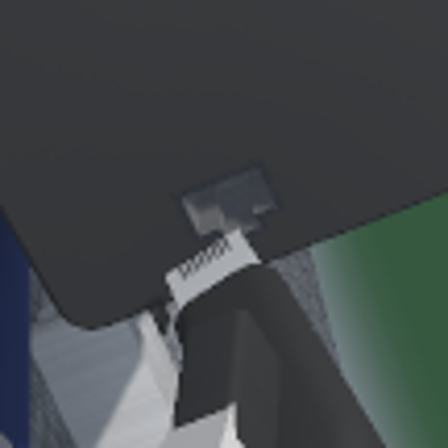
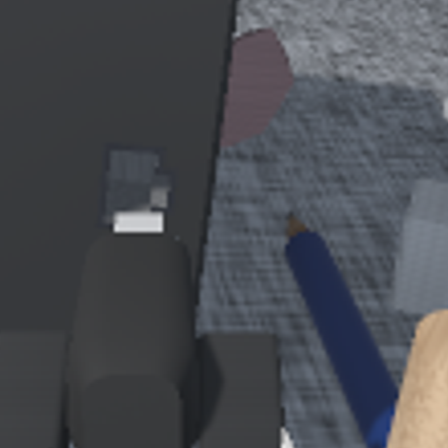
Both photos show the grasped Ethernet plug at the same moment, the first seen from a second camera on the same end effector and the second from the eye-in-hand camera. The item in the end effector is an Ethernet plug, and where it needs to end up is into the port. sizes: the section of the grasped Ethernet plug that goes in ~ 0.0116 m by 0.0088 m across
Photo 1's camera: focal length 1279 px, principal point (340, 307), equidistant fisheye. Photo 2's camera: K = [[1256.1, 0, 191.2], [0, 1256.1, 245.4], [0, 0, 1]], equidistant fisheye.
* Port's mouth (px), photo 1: (228, 202)
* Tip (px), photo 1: (213, 269)
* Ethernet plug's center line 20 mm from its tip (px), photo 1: (249, 341)
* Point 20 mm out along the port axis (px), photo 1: (237, 275)
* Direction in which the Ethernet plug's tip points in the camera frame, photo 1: [-0.30, -0.46, 0.84]
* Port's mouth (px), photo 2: (130, 188)
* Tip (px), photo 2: (140, 252)
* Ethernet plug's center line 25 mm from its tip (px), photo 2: (137, 313)
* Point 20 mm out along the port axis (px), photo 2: (125, 252)
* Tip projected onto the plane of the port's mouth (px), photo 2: (142, 213)
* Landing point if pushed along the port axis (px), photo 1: (209, 224)
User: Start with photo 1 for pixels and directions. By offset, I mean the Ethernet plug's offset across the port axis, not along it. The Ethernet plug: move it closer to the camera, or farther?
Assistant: Closer
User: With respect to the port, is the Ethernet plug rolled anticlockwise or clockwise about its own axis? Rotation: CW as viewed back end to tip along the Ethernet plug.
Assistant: Anticlockwise
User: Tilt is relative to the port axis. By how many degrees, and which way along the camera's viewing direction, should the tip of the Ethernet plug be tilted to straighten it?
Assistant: 4° toward the camera
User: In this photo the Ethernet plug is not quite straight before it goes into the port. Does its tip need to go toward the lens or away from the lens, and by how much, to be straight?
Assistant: Toward the lens, 4°
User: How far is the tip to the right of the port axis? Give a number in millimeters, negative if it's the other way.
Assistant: -3.1
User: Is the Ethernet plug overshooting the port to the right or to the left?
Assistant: left
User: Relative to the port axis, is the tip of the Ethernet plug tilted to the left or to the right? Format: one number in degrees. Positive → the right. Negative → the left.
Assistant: -10
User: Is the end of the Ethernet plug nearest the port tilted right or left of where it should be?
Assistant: left
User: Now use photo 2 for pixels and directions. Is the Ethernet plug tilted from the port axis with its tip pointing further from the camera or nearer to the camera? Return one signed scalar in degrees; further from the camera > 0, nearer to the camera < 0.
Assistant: 11
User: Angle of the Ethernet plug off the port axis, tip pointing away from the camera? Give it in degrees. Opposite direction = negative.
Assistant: 11
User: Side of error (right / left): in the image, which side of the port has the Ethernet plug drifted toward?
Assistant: Right
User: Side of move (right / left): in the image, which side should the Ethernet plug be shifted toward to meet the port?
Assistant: Left
